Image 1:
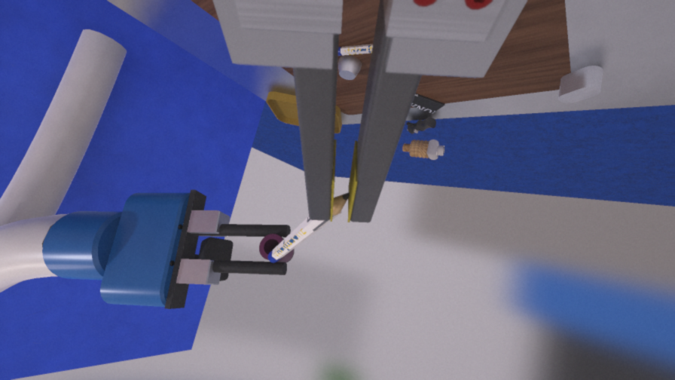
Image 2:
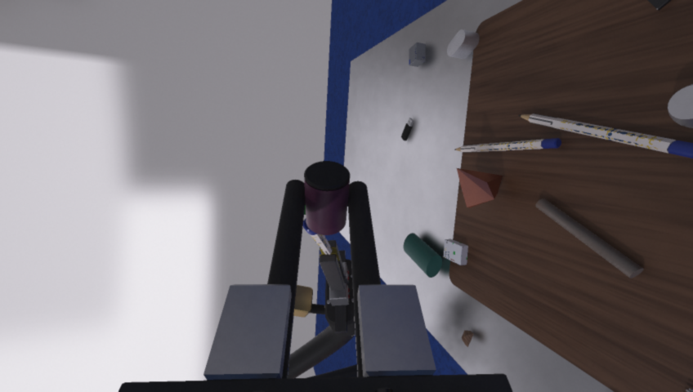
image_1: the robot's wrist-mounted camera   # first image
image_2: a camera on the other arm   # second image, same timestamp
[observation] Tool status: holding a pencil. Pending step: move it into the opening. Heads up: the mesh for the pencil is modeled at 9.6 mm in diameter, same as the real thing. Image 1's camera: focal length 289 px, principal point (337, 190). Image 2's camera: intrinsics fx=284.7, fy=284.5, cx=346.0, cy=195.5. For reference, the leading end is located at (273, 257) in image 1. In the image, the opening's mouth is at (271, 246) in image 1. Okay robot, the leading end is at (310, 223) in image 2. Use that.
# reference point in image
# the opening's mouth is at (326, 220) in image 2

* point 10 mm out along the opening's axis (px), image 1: (267, 245)
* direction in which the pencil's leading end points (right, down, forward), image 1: [-0.40, 0.37, 0.84]
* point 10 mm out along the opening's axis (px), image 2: (326, 231)
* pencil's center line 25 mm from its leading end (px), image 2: (315, 231)
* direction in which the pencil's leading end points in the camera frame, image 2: [-0.02, -0.31, -0.95]
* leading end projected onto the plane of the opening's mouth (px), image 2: (309, 212)
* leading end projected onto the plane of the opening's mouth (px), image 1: (277, 258)
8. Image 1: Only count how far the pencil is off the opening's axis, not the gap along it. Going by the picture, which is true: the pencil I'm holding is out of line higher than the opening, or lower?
lower
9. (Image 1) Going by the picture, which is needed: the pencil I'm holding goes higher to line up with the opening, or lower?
higher
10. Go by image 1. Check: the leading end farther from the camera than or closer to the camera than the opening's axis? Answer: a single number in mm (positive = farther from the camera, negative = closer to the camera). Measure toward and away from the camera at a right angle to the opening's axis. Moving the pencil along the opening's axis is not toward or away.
-9
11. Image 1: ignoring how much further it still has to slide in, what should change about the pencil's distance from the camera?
make it farther
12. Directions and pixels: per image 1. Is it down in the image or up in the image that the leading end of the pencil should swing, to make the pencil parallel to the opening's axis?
up
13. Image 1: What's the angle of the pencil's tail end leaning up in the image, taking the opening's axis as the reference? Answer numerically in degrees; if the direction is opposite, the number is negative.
15
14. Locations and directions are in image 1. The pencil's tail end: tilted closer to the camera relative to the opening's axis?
yes
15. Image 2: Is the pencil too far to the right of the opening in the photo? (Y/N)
N
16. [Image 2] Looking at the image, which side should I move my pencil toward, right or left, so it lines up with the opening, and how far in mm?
Right, 10 mm
